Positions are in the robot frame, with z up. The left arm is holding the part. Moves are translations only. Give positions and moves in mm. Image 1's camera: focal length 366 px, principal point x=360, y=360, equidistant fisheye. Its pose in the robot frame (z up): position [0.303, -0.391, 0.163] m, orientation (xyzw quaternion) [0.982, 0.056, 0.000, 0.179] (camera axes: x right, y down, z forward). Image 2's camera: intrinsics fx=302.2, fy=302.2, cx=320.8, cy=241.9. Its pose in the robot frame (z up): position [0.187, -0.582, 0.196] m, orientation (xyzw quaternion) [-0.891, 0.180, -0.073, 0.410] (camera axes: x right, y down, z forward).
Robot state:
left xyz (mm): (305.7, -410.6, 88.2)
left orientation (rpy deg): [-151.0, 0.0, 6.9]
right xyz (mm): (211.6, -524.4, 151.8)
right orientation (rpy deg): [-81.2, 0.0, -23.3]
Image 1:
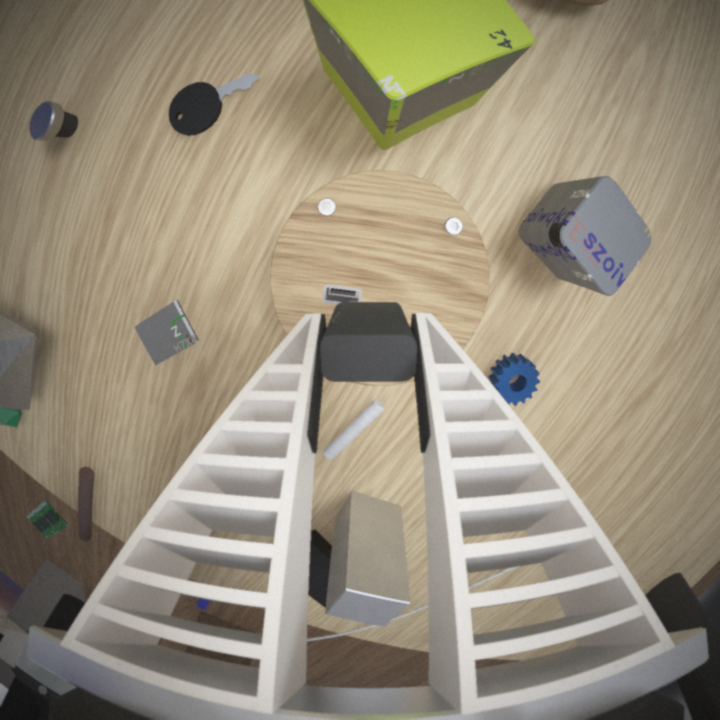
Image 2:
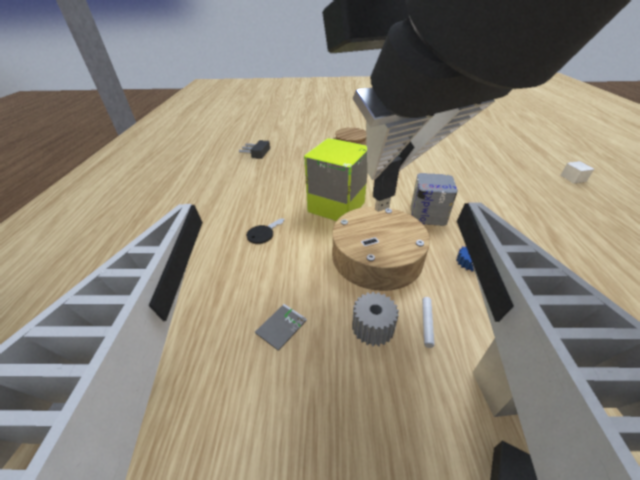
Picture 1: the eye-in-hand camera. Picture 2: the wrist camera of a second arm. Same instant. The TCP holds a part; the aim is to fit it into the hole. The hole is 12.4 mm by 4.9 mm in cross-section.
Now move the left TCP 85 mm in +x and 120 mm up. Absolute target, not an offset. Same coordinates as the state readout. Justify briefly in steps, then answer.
Now at (305.7, -410.6, 88.2)
Move by (85.0, 0.0, 120.0)
x: 305.7 + 85.0 = 390.7
y: -410.6 + 0.0 = -410.6
z: 88.2 + 120.0 = 208.2
So: (390.7, -410.6, 208.2)

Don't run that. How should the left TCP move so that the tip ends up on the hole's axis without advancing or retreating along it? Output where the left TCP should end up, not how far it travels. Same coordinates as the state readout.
(296.2, -413.2, 88.2)
